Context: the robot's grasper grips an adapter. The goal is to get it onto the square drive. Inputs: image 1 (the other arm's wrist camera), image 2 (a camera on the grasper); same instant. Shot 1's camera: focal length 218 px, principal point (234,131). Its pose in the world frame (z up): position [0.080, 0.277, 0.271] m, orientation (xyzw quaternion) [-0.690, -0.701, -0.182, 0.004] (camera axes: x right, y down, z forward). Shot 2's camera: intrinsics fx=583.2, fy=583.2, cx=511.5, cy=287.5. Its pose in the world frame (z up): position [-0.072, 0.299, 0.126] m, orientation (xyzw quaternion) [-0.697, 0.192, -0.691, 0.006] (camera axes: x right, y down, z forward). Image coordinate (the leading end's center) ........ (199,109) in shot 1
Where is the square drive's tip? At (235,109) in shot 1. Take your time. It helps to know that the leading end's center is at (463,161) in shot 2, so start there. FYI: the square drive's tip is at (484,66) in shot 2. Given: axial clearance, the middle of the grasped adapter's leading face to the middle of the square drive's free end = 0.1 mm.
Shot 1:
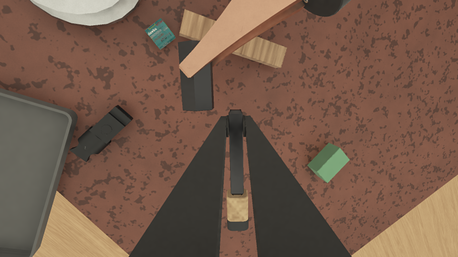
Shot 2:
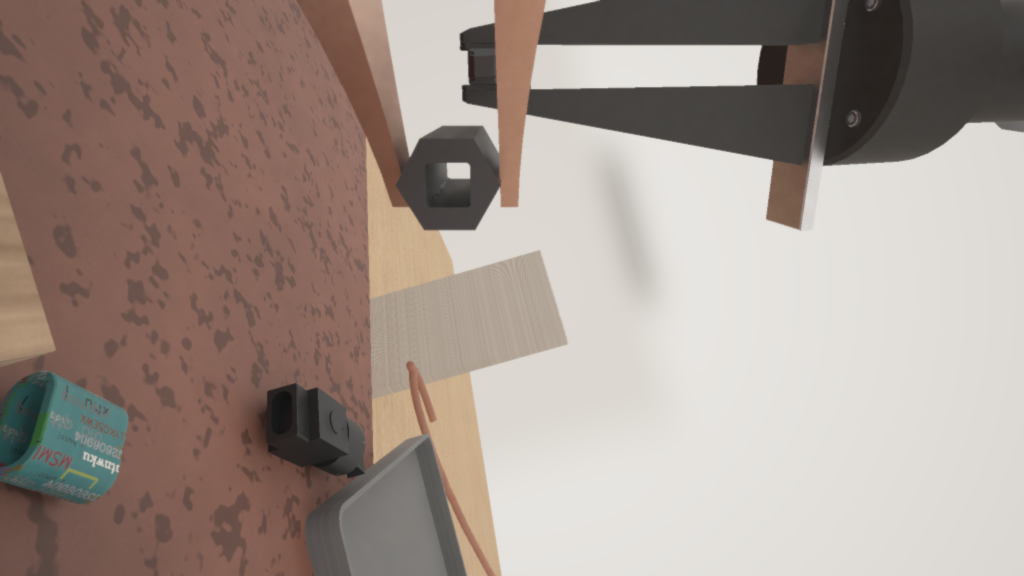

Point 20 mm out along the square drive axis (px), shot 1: (234,79)
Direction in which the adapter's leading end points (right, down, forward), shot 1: [0.02, 0.98, 0.22]
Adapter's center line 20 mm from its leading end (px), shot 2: (457,170)
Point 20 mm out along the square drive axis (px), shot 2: (480,63)
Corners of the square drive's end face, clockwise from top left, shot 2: (469,51), (497,51), (498,80), (470,81)
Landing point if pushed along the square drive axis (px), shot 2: (463,161)
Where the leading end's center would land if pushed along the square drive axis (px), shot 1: (199,109)

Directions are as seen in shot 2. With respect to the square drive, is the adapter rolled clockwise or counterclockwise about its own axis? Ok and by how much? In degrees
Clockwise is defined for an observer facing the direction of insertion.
1° clockwise

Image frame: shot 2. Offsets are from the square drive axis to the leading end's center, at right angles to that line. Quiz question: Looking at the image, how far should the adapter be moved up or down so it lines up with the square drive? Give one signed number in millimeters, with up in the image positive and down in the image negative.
+26.3 mm

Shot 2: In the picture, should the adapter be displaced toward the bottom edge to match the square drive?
No

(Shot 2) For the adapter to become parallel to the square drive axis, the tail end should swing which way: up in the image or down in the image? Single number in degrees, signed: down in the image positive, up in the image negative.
0
